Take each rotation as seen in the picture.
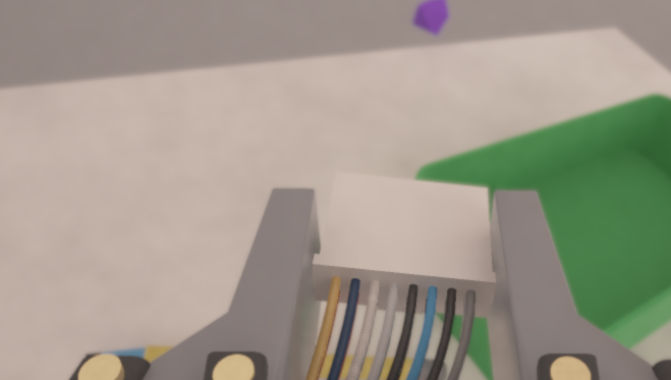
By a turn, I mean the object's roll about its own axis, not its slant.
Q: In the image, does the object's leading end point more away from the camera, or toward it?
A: away
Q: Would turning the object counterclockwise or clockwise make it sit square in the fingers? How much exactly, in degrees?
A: 5 degrees counterclockwise
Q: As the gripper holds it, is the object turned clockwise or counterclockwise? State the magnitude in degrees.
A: 5 degrees clockwise
